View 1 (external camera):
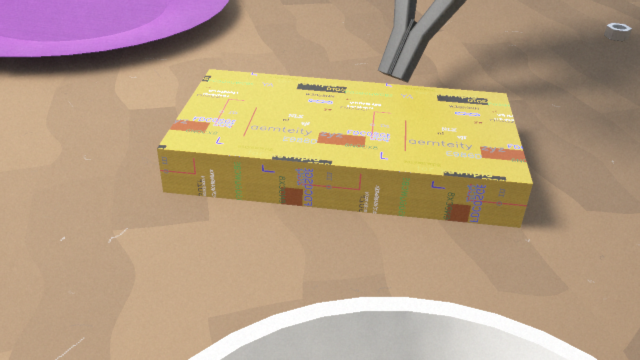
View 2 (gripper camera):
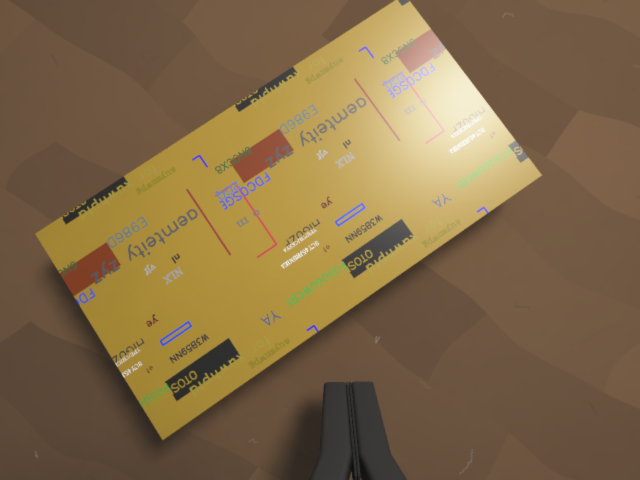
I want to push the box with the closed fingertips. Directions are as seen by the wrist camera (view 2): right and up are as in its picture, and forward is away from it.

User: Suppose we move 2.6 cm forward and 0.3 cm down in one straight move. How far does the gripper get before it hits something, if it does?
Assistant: About 1.6 cm
